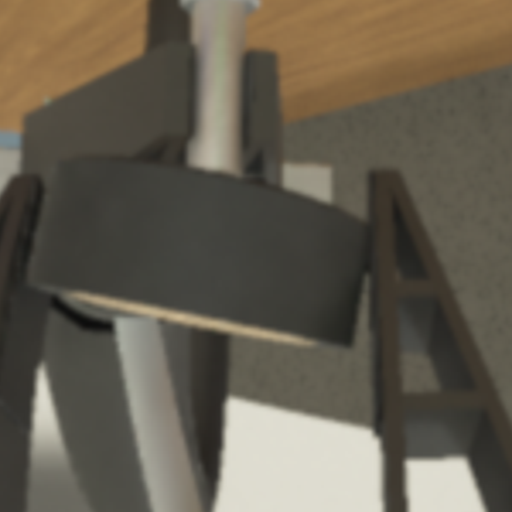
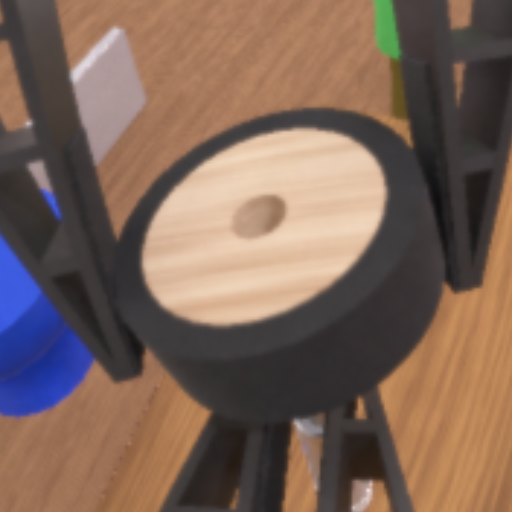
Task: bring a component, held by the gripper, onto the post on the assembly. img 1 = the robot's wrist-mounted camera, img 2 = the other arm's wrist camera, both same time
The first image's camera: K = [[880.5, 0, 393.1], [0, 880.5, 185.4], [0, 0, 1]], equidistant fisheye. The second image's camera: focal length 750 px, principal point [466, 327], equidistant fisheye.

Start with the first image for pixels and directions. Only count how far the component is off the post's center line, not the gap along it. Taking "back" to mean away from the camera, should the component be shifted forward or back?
back
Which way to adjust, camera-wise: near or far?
Far.
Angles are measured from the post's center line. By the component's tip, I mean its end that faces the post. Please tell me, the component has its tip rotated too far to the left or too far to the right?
Too far to the right.
